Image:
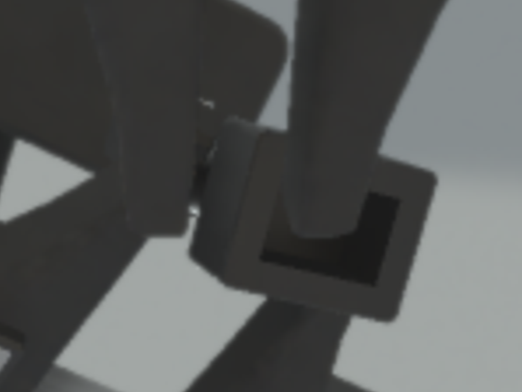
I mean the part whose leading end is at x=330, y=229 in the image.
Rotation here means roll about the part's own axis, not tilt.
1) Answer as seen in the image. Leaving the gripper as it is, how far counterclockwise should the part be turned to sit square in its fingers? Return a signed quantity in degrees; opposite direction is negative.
-12
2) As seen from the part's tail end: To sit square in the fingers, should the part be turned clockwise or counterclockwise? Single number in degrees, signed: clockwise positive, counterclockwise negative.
-12
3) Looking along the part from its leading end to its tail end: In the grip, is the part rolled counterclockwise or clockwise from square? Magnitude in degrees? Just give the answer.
12° counterclockwise
